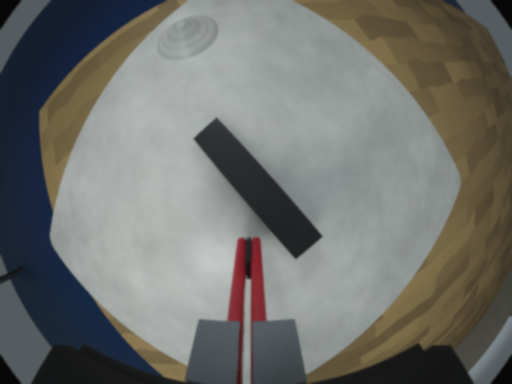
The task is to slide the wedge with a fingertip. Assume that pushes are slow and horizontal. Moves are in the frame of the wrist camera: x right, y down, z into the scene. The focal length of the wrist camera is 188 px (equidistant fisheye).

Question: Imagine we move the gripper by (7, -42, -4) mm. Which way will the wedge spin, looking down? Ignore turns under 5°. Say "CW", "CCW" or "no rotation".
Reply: CW
